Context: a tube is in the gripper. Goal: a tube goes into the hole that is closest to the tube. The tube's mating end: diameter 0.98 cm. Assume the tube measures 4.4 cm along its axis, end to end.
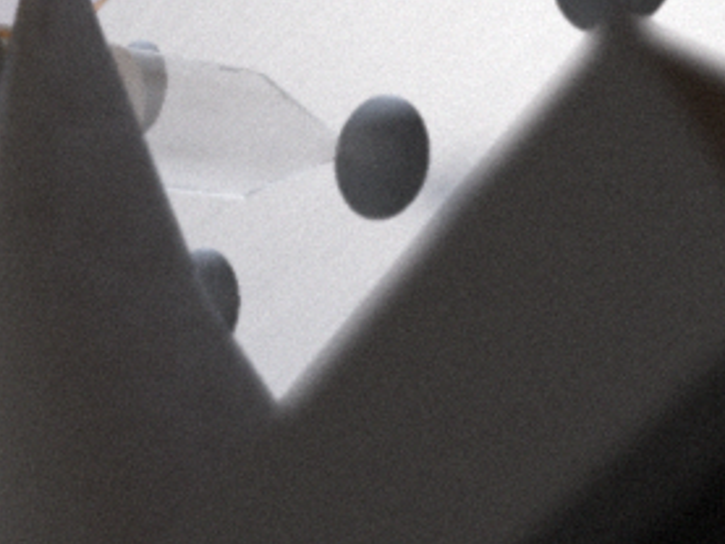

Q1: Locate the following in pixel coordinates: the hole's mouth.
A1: [380, 157]
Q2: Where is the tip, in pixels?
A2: [329, 146]
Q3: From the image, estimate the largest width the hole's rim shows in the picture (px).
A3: 128
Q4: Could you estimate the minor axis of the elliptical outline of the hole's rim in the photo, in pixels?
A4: 95
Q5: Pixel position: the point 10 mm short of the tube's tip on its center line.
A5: [230, 131]
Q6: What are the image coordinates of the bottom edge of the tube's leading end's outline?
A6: [327, 161]
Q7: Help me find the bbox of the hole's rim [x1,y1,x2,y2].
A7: [334, 93, 430, 220]
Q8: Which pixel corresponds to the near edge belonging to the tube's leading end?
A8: [340, 148]
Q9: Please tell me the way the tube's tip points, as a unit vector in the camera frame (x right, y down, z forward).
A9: [0.84, 0.15, 0.53]
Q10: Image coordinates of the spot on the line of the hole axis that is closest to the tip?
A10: [322, 146]
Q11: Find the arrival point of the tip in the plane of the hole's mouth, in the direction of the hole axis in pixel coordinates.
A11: [387, 157]
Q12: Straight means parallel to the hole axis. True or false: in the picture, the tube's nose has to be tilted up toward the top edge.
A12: False
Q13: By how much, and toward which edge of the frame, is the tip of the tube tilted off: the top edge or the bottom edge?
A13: 2° toward the top edge
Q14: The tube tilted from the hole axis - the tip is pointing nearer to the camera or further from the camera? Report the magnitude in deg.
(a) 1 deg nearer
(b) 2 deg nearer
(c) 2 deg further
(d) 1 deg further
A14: b
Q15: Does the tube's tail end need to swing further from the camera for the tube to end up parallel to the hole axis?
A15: No
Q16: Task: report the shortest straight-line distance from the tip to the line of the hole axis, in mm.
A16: 1
